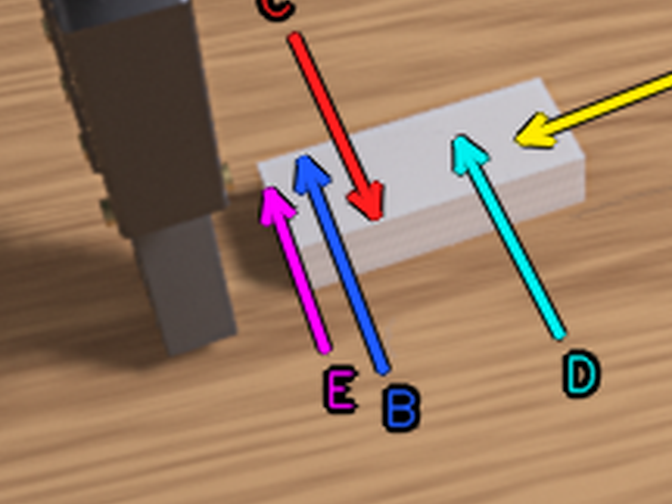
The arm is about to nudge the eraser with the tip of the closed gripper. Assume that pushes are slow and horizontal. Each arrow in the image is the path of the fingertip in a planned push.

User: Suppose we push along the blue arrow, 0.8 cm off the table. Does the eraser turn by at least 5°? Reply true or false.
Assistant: true
